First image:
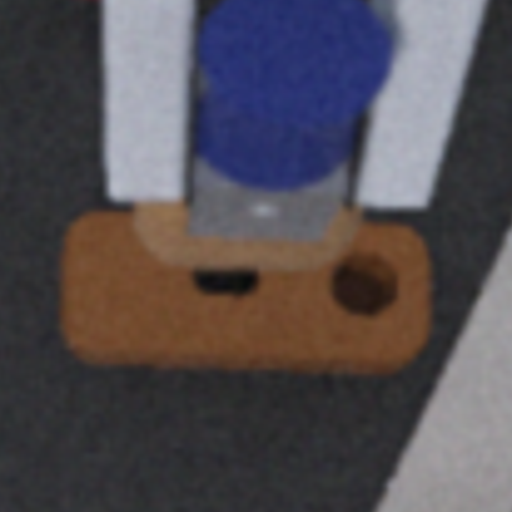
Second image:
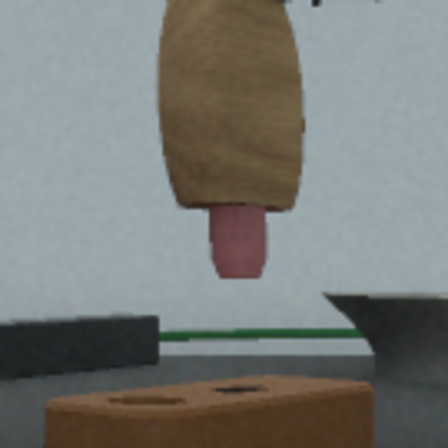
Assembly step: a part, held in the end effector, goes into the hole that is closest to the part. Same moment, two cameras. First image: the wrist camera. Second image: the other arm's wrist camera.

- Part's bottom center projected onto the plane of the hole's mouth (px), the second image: [239, 389]
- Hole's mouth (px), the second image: [239, 389]
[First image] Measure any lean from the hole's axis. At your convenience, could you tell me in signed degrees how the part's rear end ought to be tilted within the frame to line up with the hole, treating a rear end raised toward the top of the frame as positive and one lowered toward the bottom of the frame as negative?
+4°
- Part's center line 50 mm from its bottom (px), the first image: [259, 170]
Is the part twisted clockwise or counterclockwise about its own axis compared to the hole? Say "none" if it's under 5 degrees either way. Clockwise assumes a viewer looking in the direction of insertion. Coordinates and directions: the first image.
none
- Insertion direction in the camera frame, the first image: [-0.05, 0.08, 1.00]
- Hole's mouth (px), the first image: [225, 278]
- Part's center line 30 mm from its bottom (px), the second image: [232, 81]
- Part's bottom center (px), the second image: [240, 278]
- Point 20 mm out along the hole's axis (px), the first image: [236, 245]
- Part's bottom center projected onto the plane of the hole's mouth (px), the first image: [225, 278]
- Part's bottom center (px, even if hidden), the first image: [234, 251]
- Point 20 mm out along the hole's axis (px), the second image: [240, 257]
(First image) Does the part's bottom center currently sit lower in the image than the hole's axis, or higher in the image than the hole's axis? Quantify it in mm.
Lower, 0.1 mm
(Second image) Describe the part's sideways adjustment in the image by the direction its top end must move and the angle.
Right, 3°
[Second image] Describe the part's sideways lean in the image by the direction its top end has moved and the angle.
Left, 3°
